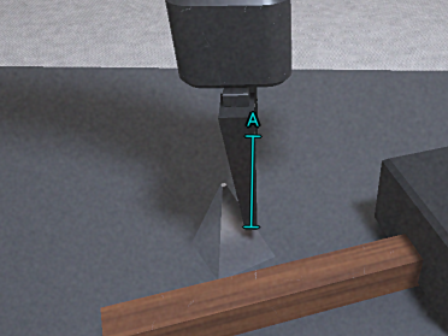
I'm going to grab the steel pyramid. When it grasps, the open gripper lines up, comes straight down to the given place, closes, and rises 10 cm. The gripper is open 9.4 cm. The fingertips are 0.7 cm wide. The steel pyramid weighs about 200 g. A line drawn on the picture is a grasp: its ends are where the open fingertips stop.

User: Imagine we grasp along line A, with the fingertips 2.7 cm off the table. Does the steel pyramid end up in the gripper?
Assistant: No.
